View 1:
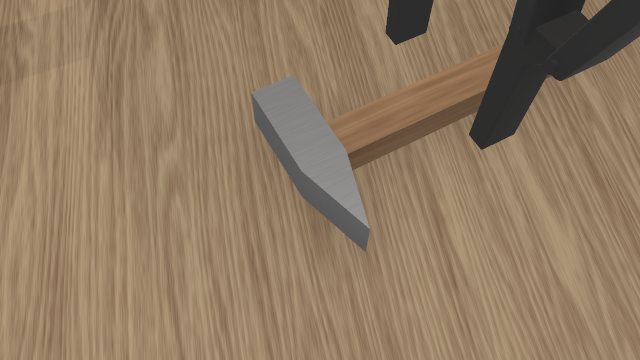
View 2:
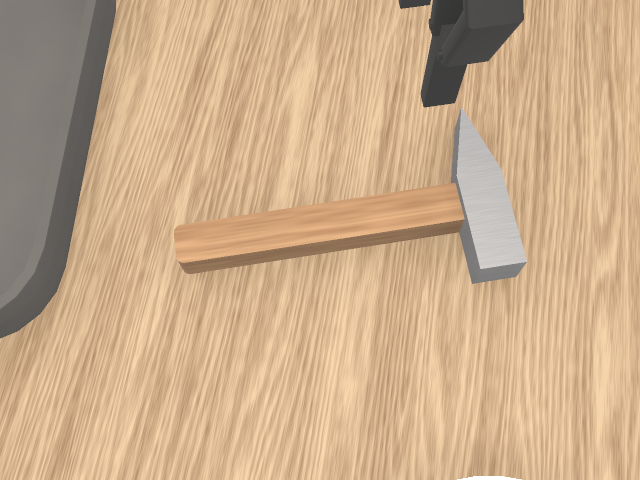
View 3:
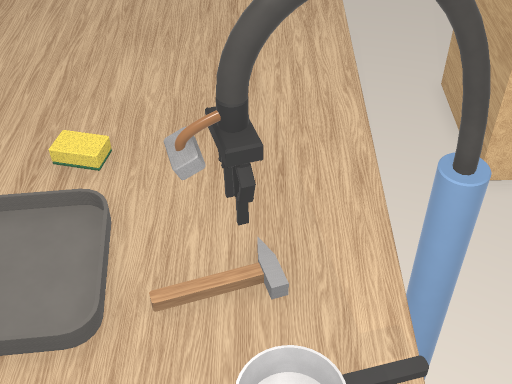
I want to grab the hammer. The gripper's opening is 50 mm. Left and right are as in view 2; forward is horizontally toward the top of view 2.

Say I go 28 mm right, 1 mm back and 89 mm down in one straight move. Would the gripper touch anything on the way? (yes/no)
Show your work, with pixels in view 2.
Path of the gripper's tip: (425, 47) to (454, 138)
Height above the table: 105 mm to 16 mm
After 83 mm, a finger hits the hammer at (474, 166).
Answer: yes
